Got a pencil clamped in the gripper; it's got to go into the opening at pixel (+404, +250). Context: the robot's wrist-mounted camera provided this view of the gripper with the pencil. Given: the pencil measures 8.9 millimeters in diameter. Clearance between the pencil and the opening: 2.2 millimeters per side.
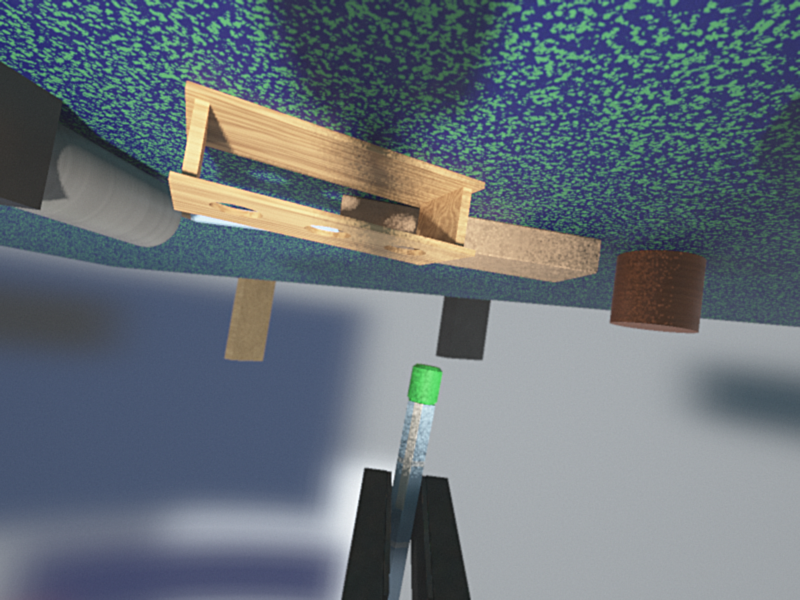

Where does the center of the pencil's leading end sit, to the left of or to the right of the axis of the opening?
Right

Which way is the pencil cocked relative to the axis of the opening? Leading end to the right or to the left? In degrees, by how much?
2.4° right

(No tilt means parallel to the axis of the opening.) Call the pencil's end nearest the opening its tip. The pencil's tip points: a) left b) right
b

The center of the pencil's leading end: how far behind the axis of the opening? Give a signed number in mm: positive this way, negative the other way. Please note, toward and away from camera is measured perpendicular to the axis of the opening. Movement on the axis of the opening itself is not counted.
-5.6
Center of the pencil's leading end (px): [428, 365]
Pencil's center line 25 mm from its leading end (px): [412, 451]
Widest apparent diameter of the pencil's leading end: 24 px
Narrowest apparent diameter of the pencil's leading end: 1 px
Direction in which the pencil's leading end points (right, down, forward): [0.19, -0.98, 0.06]
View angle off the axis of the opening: 79.5°
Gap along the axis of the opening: 33.5 mm
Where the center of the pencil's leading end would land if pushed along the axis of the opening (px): [444, 252]
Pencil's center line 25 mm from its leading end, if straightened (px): [415, 452]
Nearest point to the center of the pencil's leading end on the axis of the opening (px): [388, 358]
